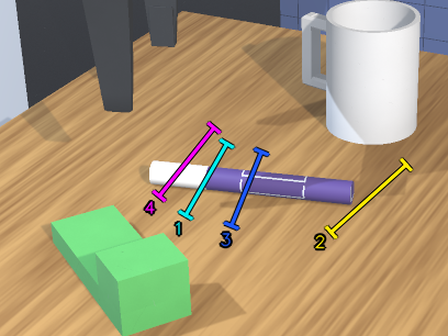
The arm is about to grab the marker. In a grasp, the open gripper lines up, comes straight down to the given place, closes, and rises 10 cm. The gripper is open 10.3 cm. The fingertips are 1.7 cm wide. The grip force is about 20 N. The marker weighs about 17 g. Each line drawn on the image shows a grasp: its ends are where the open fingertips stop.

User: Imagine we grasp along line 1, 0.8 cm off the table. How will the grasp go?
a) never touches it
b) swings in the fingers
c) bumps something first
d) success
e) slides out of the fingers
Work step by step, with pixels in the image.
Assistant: Open fingertips: (185, 215) and (226, 143)
Way in: clear.
The fingers overlap it by 0.8 cm from their tips.
Width at the pads: 1.5 cm
Once gripped, the pads press on it about 5° from head-on.
Weight: about 17 g
Center of mass: (249, 182), 3.0 cm horizontally from the middle of where it's gripped
The pads can hold that.
Answer: d
